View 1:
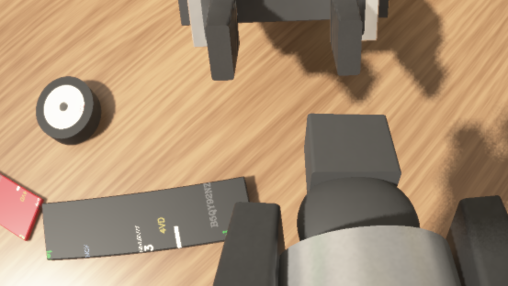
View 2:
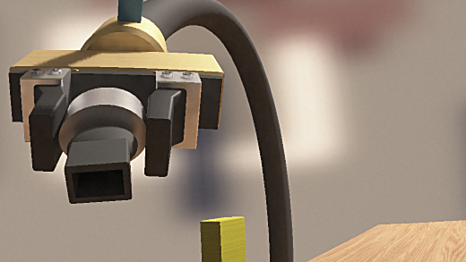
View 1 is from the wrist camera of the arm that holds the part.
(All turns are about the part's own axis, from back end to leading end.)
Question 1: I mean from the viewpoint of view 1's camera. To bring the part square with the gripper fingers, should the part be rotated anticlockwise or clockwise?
anticlockwise
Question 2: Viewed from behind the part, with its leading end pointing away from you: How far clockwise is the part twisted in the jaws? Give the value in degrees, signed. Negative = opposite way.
6
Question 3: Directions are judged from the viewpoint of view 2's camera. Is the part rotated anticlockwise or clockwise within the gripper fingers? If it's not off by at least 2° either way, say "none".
anticlockwise
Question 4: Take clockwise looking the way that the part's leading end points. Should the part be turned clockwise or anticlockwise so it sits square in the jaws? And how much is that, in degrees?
anticlockwise, 6°
